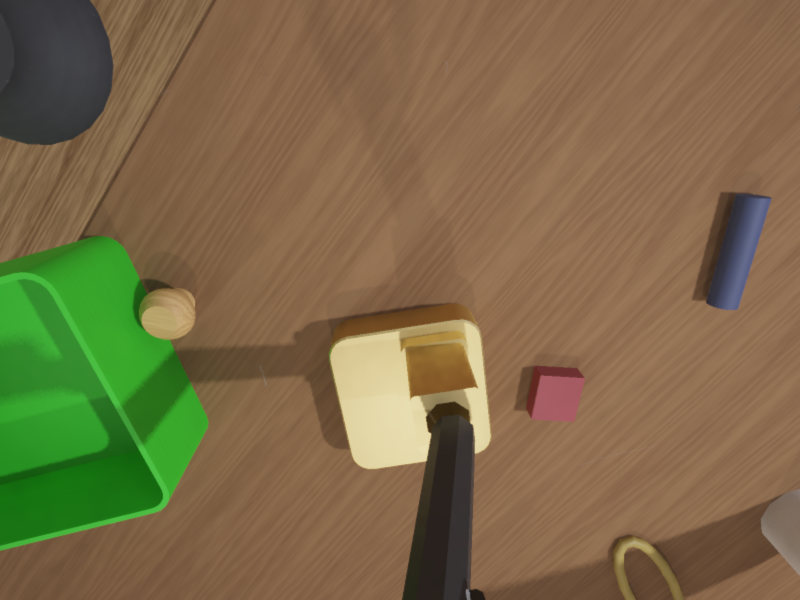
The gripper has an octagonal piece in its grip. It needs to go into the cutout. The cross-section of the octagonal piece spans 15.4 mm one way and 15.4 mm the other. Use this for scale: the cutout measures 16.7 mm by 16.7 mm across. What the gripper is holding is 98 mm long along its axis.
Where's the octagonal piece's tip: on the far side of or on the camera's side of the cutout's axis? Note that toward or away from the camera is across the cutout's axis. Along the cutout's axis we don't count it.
Far side
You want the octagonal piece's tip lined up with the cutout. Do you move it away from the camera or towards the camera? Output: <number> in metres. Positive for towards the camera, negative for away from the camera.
0.003
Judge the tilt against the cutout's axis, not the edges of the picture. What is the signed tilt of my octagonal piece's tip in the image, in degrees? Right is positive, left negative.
11°
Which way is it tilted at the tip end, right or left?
right
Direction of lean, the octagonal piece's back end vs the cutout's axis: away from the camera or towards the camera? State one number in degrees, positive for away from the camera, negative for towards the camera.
-4
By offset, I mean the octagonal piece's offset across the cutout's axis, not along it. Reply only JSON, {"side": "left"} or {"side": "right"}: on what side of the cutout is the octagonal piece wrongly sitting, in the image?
{"side": "right"}
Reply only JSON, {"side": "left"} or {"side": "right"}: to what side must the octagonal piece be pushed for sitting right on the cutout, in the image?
{"side": "left"}
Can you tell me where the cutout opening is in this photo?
[448, 421]
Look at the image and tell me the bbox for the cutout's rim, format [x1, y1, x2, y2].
[425, 401, 470, 440]
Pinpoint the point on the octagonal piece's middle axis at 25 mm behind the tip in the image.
[449, 476]
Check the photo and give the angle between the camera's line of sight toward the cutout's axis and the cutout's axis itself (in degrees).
36
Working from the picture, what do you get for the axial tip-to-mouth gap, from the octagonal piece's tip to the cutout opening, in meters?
0.004
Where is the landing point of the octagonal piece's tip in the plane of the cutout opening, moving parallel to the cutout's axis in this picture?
[452, 426]
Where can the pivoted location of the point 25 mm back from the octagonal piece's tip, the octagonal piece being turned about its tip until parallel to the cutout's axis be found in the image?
[464, 478]
